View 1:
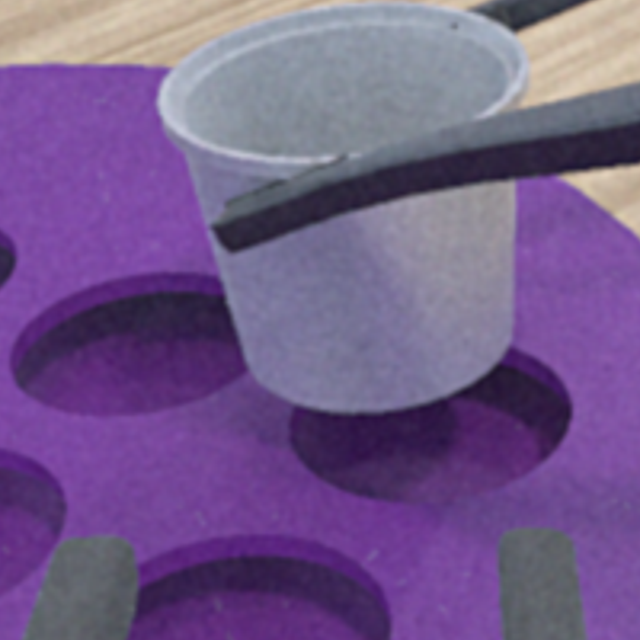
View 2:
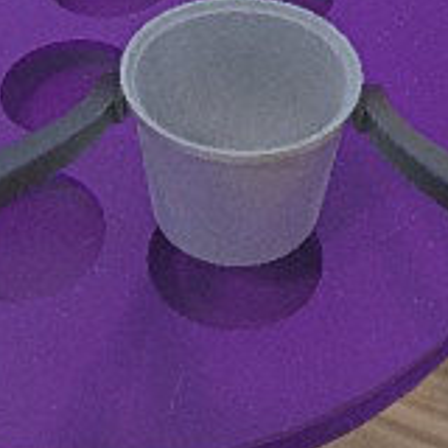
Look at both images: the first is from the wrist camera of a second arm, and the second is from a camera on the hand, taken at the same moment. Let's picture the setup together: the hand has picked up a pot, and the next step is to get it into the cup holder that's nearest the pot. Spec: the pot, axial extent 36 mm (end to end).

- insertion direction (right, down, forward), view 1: [0.06, 0.79, 0.61]
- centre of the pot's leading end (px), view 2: (236, 199)
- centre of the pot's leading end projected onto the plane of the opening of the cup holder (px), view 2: (234, 233)
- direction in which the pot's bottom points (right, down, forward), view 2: [0.00, 0.74, 0.67]
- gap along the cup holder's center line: 11.6 mm
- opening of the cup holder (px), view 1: (430, 414)
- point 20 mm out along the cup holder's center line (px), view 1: (417, 284)
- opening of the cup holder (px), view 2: (235, 255)
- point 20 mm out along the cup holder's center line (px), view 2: (238, 195)
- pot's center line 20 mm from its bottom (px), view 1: (360, 196)
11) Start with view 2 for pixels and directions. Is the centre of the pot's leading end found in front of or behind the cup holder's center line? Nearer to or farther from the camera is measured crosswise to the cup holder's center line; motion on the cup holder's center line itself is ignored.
behind
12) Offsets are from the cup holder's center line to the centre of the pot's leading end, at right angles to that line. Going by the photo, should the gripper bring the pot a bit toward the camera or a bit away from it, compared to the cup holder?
A bit toward the camera, 6.0 mm.
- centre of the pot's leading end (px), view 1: (379, 334)
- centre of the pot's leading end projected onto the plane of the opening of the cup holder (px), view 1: (388, 408)
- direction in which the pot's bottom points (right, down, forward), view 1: [0.08, 0.79, 0.60]
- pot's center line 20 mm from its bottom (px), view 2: (239, 130)
